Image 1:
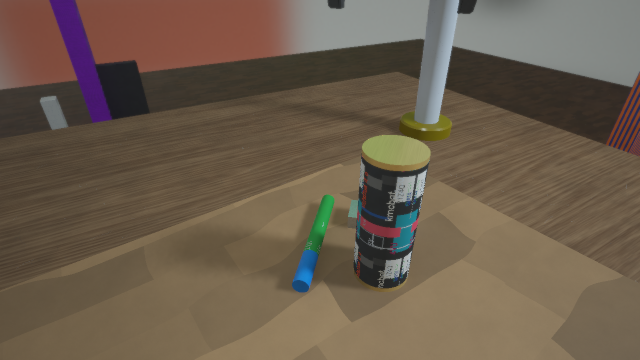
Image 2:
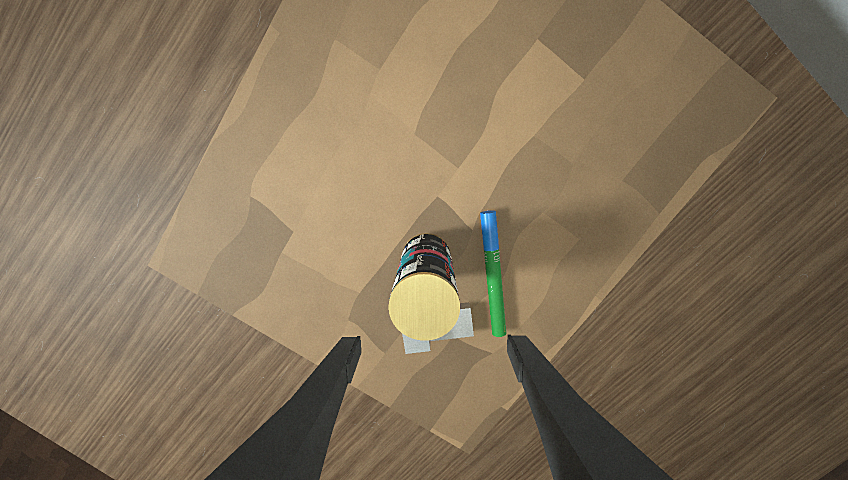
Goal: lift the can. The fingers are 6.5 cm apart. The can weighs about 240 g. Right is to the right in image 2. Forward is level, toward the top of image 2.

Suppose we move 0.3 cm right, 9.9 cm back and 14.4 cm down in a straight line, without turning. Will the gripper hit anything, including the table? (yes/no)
no
